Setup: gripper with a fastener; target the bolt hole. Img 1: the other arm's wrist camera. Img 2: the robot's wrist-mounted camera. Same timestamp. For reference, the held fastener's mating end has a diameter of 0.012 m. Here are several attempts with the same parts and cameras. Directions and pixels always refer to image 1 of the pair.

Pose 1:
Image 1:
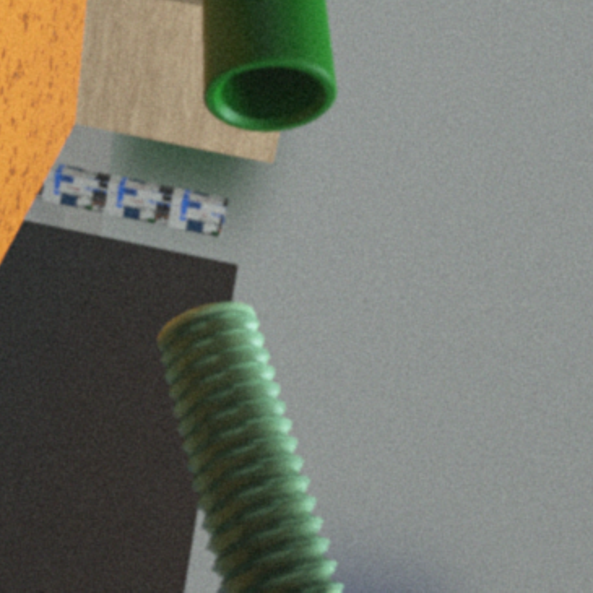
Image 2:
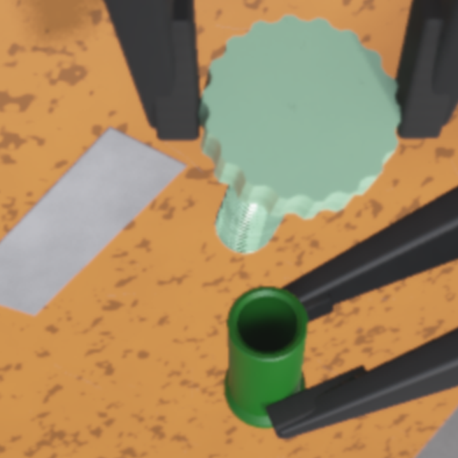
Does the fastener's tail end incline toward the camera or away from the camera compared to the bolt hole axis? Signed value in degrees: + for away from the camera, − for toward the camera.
-2
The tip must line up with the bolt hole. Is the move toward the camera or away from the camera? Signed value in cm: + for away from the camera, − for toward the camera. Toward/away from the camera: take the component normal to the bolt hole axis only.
-0.16

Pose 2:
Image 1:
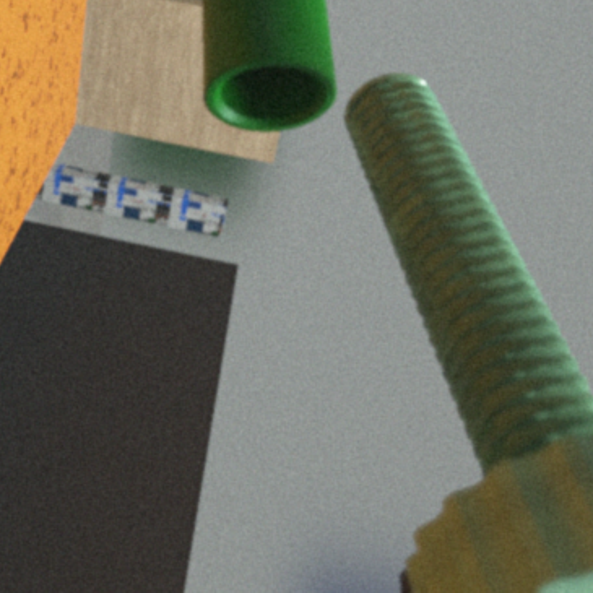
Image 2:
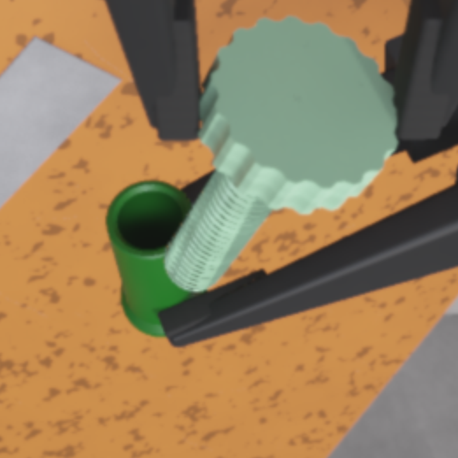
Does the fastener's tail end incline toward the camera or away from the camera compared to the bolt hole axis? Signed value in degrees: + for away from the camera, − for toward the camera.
-16
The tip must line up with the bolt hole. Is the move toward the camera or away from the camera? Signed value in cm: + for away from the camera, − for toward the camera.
0.18

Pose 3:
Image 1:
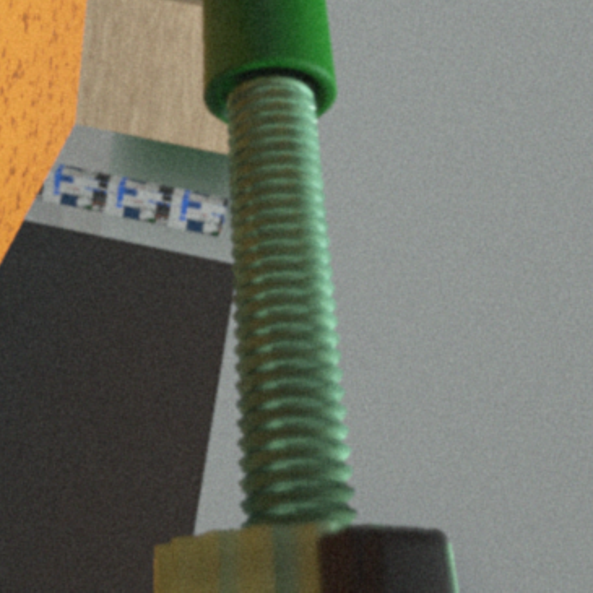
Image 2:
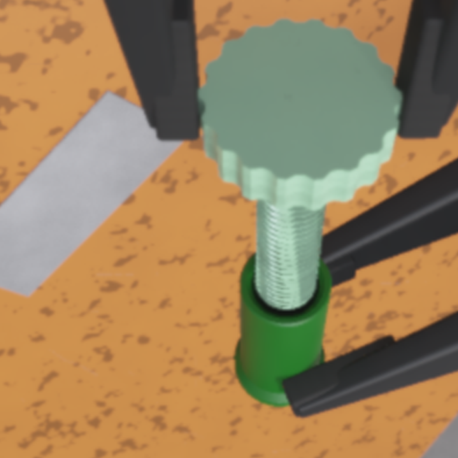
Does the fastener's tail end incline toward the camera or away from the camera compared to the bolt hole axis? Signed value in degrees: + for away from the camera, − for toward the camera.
0
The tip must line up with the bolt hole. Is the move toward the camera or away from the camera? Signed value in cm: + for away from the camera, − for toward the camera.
0.00

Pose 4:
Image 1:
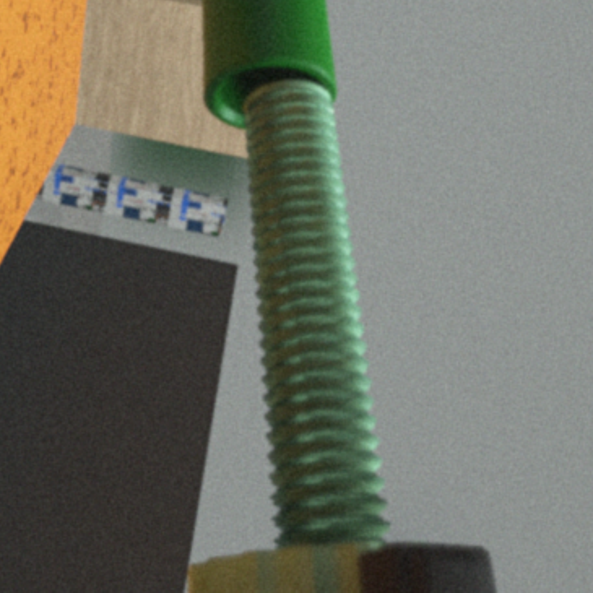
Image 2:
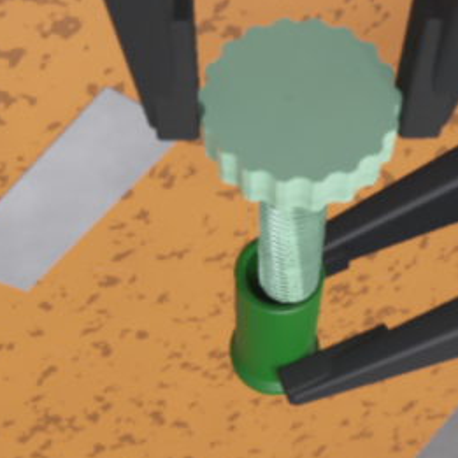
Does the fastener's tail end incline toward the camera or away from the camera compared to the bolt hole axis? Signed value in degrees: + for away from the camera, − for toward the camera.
1
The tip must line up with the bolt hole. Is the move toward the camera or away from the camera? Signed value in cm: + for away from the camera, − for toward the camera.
0.08

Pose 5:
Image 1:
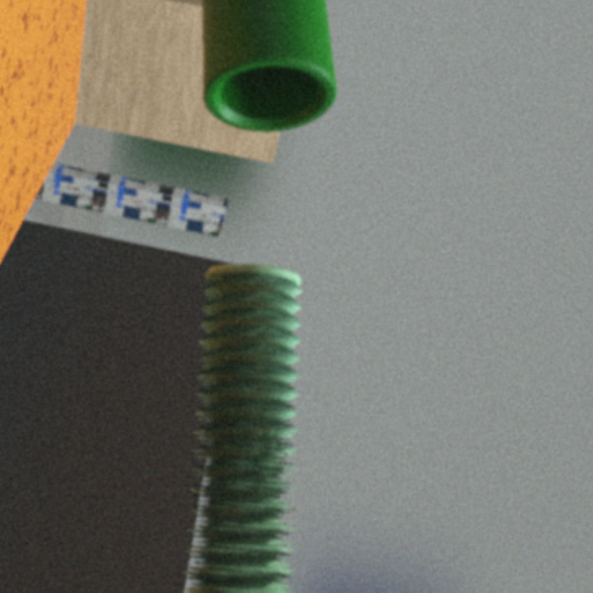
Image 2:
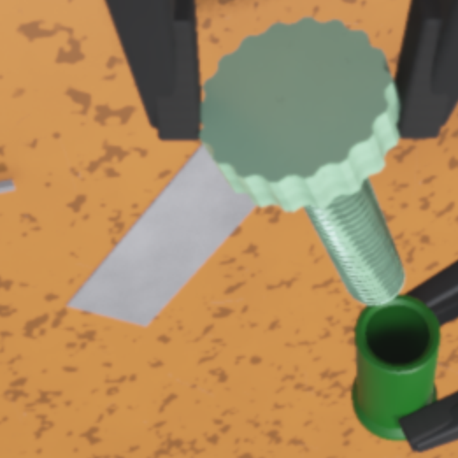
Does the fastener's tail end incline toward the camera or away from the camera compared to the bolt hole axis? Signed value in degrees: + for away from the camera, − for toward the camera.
10
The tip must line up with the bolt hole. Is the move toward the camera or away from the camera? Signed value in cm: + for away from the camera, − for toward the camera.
-0.33
